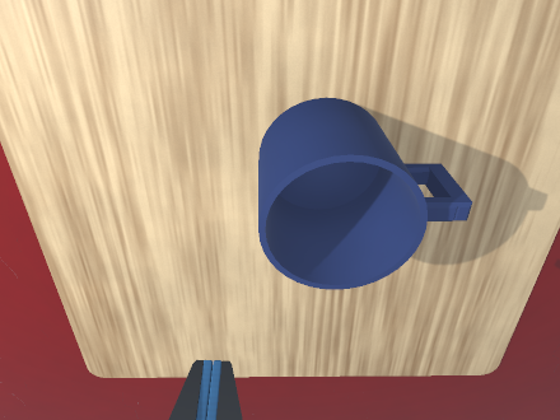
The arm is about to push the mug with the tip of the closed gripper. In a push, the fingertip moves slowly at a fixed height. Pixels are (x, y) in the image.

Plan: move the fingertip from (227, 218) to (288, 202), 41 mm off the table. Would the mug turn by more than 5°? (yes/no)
no
